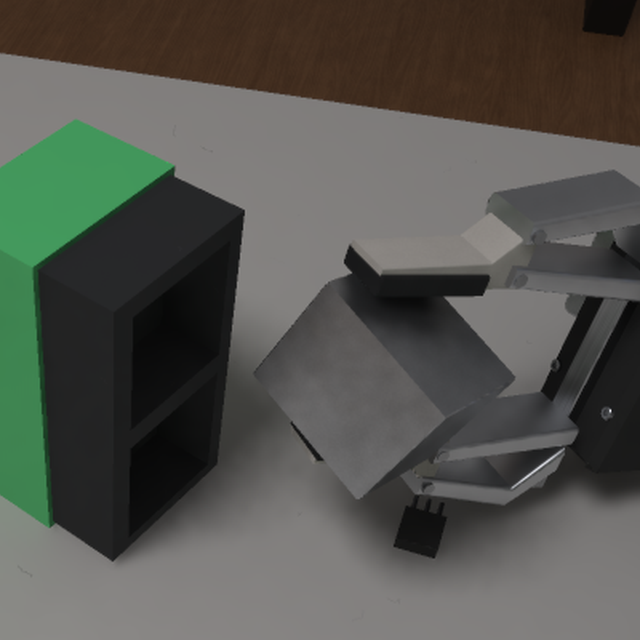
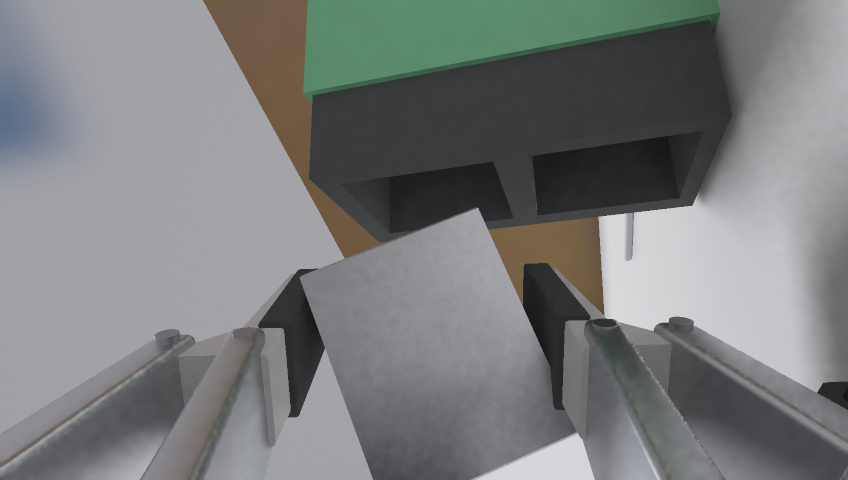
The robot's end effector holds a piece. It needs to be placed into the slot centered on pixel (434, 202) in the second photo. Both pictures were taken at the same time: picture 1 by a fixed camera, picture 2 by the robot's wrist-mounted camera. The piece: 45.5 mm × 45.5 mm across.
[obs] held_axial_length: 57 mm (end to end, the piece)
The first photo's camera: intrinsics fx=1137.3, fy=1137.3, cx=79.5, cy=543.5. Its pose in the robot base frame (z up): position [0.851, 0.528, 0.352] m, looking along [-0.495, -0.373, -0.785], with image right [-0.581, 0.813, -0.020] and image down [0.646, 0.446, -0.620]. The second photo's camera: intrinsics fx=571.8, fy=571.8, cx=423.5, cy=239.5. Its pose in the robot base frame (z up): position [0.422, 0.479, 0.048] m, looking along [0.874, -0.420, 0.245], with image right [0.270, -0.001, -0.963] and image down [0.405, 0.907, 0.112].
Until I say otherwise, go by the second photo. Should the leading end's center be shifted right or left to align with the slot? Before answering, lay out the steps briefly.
Leading end at [393, 260], slot at [434, 202]
Gap along the axis ≈ 32.7 mm
Pushed straight in, it lands at [392, 154]
Its miss has a component of 40.5 px left
Scale that way ≈ 3.07 px/mm
Offset = 40.5 / 3.07 = 13.2 mm
Answer: right
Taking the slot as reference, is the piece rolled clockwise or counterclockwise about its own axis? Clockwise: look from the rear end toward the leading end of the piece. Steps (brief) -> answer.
Across its leading end, its midline runs from [317, 290] to [467, 230]
Matched to the slot, that would run from [323, 292] to [466, 226]
So it's rolled about 15° clockwise
Answer: clockwise
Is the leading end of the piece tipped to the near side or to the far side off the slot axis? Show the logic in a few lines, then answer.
If it were straight, the piece would be seen about 73° from end-on
It's seen about 78° from end-on
Its rear end leans 78 - 73 = 5° to the far side, so its leading end points to the near side
Answer: near side
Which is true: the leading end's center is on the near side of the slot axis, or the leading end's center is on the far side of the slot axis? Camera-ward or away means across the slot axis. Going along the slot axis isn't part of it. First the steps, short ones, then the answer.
The second photo: leading end at [393, 260], slot at [434, 202]
The first photo: leading end at [327, 313], slot at [179, 337]
Let g be the gap along the axis, d the offset away from the second photo's camera, and s the offset to the right in the second photo
s ≈ -13.2 mm
In the second photo it looks 15.5 mm out along the axis: 0.92 g + 0.39 d + 0.01 s = 15.5
In the first photo it looks 40.3 mm out along the axis: 0.9 g - 0.38 d + 0.23 s = 40.3
Solving: g = 32.6 mm, d = -36.8 mm
Answer: near side
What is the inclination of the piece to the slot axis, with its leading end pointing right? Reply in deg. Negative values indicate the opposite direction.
-21
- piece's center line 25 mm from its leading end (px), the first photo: [375, 368]
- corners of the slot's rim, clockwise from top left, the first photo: [133, 317], [230, 240], [219, 354], [130, 430]
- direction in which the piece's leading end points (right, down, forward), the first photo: [-0.58, -0.78, 0.22]
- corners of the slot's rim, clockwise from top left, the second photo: [340, 184], [493, 161], [513, 218], [390, 233]
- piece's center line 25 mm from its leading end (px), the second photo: [427, 345]
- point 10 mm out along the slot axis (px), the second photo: [435, 228]
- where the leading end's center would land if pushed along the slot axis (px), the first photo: [249, 274]
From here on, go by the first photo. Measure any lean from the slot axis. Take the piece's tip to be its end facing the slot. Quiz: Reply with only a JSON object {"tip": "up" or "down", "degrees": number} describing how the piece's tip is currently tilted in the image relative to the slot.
{"tip": "up", "degrees": 21}
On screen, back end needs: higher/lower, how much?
Higher, 21°
